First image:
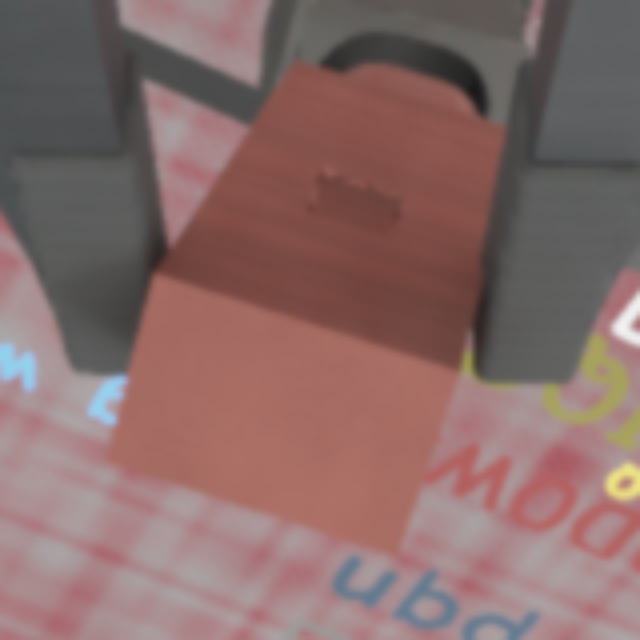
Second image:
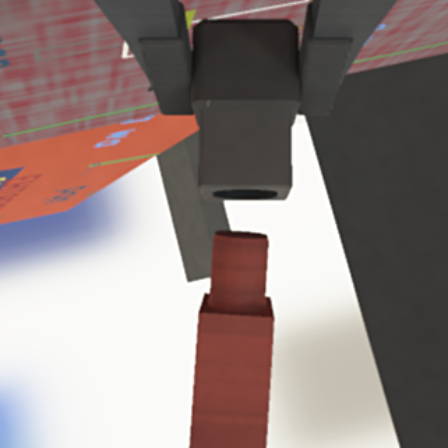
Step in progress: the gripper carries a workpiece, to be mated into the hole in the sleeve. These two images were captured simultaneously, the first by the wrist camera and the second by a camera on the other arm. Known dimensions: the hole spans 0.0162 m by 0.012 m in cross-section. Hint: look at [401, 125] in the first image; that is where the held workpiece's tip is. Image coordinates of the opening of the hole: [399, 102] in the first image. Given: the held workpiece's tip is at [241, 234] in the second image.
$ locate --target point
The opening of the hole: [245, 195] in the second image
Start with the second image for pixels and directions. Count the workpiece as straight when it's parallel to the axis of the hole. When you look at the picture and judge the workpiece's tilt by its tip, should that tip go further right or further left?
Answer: The tip should go further left.
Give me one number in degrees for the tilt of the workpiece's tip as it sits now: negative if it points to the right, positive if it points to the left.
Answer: -3.7°
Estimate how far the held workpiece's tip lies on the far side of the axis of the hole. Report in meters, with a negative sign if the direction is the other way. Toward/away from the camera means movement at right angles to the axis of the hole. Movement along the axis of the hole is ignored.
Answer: +0.0002
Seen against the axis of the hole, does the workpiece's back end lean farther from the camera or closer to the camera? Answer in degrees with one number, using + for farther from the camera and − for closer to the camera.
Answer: +10.0
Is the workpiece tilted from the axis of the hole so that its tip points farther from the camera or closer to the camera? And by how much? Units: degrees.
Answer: 10.0° closer
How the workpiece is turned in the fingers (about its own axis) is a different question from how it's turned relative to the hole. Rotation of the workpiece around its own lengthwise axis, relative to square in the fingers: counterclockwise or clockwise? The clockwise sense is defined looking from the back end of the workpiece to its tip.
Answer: clockwise
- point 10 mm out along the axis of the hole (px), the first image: [402, 145]
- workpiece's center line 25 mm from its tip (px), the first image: [364, 214]
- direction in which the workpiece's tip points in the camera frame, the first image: [0.16, -0.38, 0.91]
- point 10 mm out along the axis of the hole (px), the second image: [245, 249]
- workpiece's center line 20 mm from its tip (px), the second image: [234, 344]
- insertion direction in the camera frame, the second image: [0.00, -0.97, 0.23]
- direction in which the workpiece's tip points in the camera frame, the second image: [0.06, -1.00, 0.06]
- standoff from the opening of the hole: 0.0072 m
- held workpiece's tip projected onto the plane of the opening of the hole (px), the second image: [241, 195]
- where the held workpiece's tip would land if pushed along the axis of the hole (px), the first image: [399, 94]
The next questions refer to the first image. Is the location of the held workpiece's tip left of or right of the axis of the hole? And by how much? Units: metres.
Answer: 0.0001 m right
